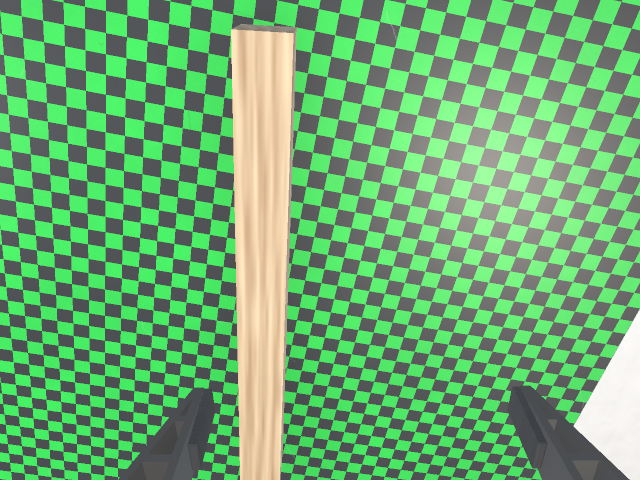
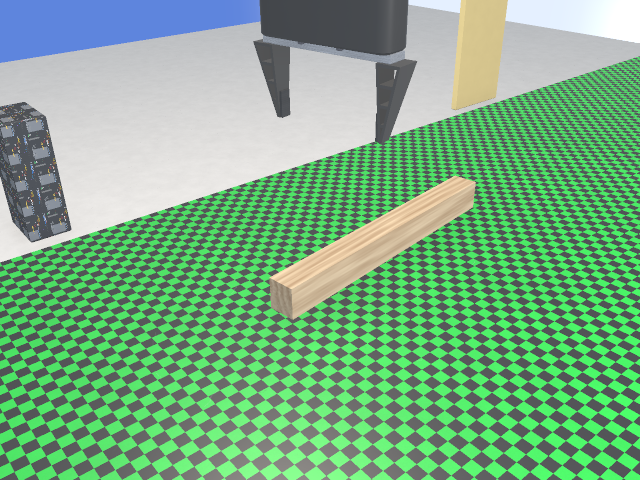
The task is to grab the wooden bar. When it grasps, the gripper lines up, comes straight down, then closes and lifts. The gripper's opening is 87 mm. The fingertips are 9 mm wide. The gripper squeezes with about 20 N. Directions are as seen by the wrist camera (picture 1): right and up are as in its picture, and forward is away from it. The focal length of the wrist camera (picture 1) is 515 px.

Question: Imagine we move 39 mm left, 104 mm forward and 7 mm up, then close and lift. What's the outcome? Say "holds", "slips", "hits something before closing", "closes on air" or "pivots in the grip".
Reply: holds

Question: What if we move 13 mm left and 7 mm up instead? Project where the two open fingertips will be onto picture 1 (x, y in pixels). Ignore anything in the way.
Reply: [171, 377] and [465, 375]

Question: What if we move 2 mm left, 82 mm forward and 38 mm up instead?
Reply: [246, 261] and [437, 259]

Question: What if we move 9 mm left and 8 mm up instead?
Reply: [184, 373] and [479, 371]

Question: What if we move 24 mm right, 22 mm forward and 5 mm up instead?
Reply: [296, 363] and [555, 362]

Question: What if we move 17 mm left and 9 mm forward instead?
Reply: [165, 390] and [443, 388]
